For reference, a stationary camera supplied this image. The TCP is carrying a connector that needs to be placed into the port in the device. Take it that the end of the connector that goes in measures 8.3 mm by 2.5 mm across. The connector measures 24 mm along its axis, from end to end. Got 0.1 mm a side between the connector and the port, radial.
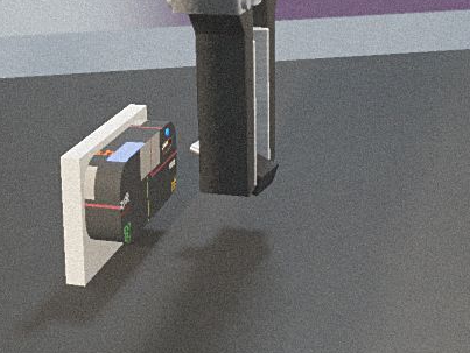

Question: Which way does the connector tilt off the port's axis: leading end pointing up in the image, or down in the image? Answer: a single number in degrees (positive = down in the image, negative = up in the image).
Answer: -20
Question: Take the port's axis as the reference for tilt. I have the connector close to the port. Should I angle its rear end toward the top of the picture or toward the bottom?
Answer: Top
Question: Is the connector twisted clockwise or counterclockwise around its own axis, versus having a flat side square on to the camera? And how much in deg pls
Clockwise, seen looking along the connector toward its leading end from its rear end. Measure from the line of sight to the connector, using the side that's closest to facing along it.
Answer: counterclockwise, 24°
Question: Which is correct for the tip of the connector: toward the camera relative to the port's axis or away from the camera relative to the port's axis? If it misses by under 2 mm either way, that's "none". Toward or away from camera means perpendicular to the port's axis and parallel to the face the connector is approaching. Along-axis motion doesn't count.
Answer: away
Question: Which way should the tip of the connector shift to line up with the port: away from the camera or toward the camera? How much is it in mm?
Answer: toward, 3 mm
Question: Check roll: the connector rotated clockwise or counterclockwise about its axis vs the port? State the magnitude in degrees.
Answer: 0°
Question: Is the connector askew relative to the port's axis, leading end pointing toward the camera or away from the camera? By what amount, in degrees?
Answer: away, 2°
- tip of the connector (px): x=194, y=145
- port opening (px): x=167, y=145
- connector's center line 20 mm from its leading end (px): x=254, y=173
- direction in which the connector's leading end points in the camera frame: [-0.85, -0.37, 0.37]
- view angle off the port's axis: 73°
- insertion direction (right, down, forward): [-0.95, -0.03, 0.32]
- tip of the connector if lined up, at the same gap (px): x=191, y=147
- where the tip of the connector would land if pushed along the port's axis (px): x=170, y=143
